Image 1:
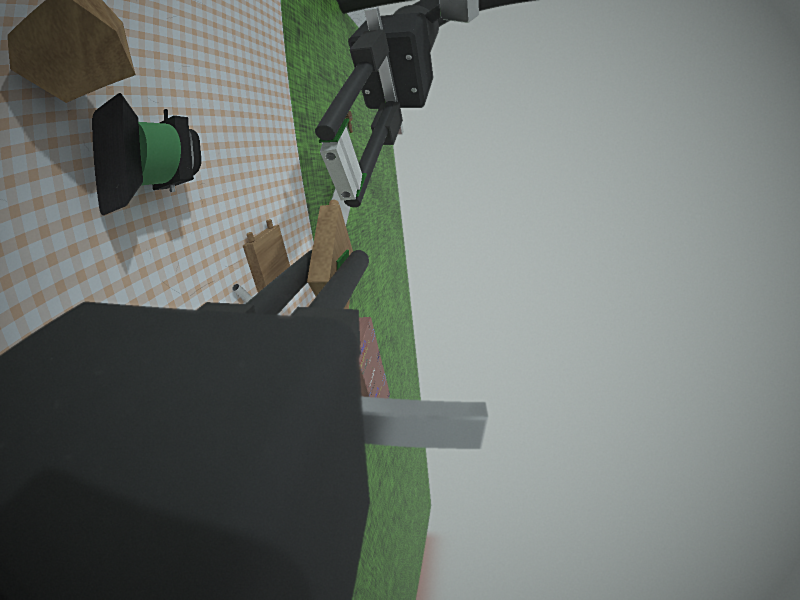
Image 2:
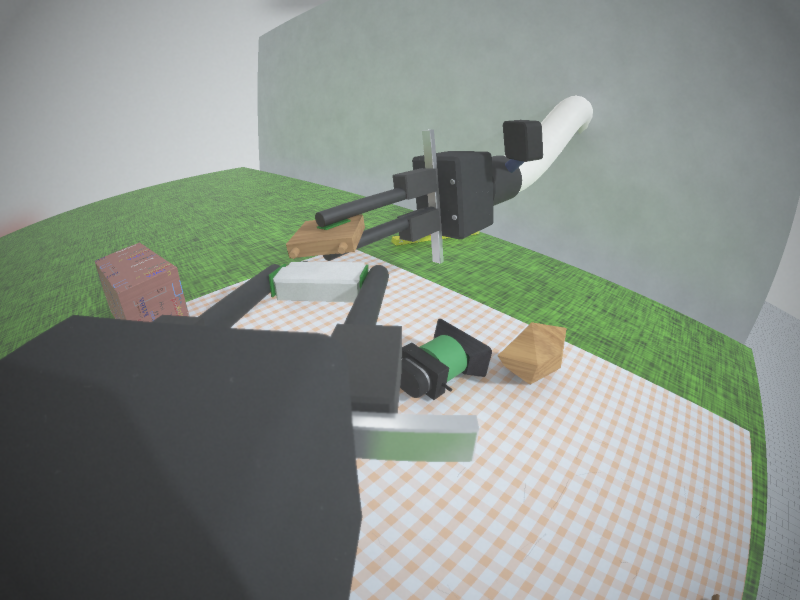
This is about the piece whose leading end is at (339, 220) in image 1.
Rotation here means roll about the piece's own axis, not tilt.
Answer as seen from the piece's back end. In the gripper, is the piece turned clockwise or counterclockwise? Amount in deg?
0°
